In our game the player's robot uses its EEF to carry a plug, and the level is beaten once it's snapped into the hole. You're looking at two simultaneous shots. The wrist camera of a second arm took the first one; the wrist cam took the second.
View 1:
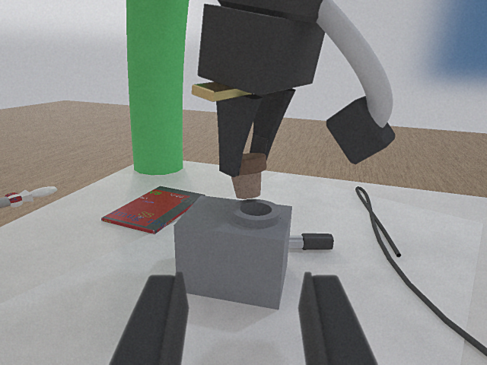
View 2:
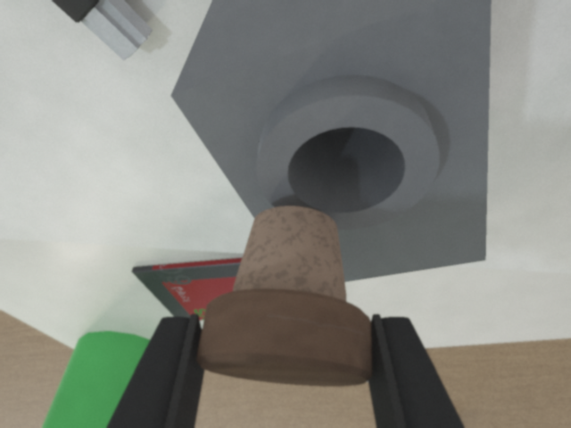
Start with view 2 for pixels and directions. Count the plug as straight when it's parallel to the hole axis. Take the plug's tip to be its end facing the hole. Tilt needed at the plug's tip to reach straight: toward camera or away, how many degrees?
Away, 11°

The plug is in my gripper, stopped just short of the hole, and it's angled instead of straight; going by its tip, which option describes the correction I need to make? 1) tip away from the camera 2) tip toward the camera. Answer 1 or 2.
1

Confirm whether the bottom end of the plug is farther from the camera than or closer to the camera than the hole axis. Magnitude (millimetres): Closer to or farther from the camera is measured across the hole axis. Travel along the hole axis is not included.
farther, 13 mm

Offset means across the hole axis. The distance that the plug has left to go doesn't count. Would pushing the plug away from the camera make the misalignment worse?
Yes

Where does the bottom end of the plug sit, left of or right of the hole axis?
left

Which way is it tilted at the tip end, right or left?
right

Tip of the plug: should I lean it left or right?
Left.
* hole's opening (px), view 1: (255, 208)
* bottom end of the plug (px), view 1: (248, 195)
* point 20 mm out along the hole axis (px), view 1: (257, 183)
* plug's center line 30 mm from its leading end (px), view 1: (244, 158)
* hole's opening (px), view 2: (345, 174)
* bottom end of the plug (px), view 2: (294, 227)
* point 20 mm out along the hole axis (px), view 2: (352, 253)
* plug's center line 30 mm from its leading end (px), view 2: (283, 365)
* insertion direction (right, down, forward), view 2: [0.04, -0.76, 0.65]
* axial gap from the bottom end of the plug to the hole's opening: 4 mm
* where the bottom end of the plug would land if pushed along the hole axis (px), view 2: (295, 215)
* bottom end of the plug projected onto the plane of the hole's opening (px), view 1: (248, 200)
